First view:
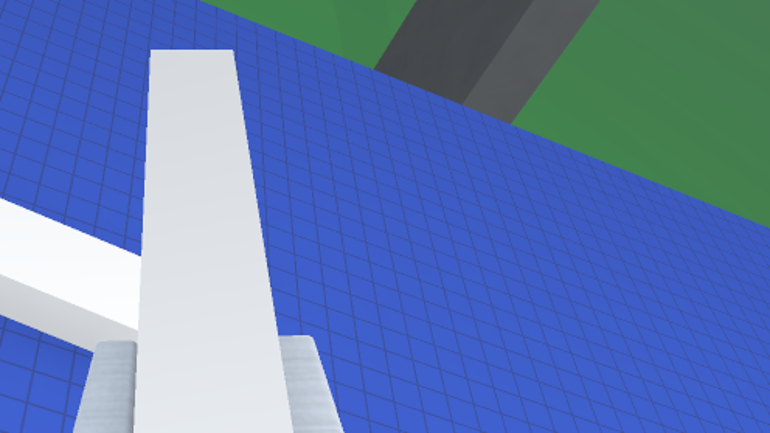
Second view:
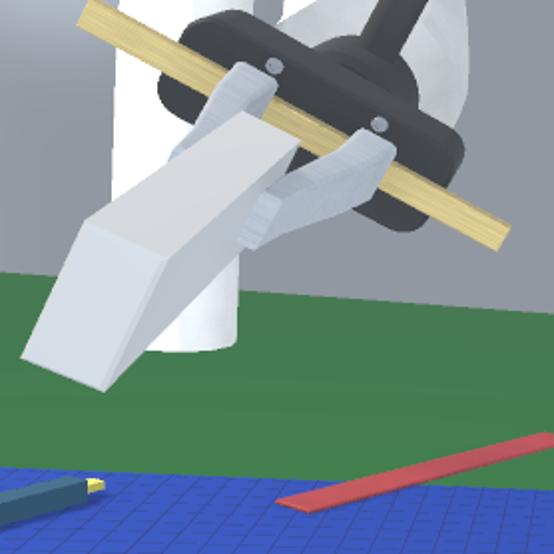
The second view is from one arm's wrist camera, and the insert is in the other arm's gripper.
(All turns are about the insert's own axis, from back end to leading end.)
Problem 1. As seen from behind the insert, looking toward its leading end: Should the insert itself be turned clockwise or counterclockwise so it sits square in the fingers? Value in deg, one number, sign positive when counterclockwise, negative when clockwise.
2

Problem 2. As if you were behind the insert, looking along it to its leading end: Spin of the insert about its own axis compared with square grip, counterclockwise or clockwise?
Clockwise
